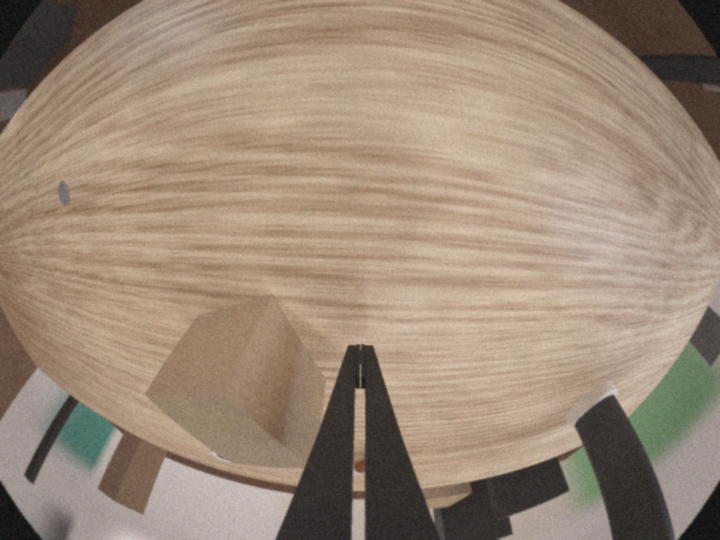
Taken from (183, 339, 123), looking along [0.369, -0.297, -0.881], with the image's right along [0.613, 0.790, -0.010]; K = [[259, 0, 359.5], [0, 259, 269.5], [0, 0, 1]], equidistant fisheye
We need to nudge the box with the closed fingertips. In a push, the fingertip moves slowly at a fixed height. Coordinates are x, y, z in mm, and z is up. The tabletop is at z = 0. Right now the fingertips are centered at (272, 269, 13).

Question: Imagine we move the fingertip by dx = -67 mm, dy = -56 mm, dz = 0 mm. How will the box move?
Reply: It slides, and turns counterclockwise by about 45° (seen from above).

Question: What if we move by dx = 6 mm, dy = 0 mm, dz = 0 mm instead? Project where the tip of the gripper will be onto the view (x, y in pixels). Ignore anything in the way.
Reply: (366, 355)

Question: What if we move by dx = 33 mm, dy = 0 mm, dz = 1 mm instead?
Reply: (390, 377)
